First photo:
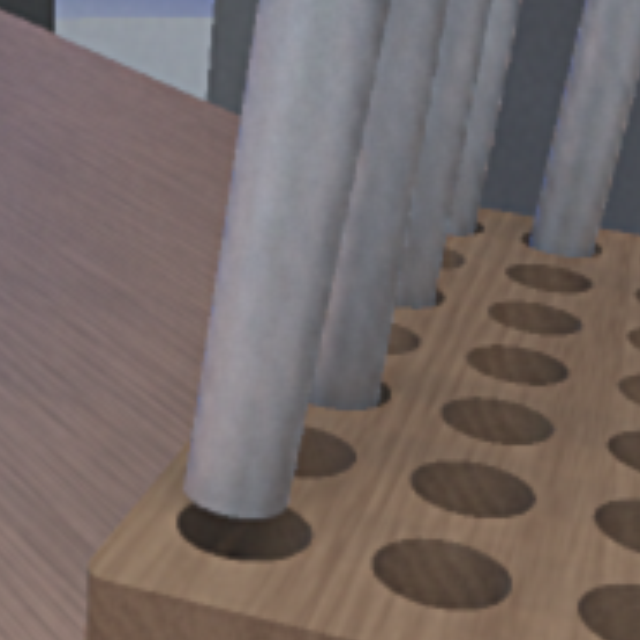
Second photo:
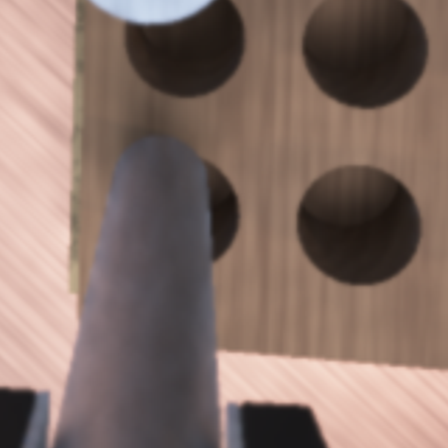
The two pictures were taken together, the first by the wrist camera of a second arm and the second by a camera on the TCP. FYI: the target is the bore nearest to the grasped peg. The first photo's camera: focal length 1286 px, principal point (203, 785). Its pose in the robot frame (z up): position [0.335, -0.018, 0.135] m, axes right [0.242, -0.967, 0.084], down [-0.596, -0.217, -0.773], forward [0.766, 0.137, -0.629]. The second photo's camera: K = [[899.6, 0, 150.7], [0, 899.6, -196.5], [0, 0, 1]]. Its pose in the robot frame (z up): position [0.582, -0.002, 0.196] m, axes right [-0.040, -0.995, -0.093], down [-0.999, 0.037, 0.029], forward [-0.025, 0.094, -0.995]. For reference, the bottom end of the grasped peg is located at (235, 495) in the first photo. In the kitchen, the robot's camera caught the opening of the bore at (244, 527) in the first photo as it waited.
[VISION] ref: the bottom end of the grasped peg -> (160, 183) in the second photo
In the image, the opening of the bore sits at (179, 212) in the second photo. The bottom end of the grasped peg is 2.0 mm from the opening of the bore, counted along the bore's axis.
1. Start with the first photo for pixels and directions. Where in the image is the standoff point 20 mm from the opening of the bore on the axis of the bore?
(259, 399)

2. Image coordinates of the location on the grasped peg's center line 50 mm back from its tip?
(299, 138)

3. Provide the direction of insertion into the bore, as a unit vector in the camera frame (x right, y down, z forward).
[-0.08, 0.77, 0.63]

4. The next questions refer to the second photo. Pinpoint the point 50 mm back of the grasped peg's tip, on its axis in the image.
(146, 348)

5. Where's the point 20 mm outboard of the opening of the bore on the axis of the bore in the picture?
(171, 276)

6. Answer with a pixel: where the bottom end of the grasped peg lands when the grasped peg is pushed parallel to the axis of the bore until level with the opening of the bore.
(161, 178)

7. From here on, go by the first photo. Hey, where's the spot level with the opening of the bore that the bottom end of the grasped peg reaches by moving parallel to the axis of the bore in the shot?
(234, 506)

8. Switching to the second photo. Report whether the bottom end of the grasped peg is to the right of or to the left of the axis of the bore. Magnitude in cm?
Left, 0.40 cm

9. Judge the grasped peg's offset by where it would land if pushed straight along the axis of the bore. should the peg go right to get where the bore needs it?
yes

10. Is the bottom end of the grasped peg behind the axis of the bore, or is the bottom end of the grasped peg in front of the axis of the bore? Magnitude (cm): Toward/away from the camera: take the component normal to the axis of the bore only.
In front, 0.52 cm

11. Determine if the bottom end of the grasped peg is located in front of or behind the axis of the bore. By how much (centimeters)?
In front, 0.52 cm

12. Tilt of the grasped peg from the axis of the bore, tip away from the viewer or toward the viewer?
Away

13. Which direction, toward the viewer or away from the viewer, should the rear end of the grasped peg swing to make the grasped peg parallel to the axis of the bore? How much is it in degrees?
Away, 5°

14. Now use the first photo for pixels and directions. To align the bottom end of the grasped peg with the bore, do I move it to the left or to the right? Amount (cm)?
Right, 0.19 cm
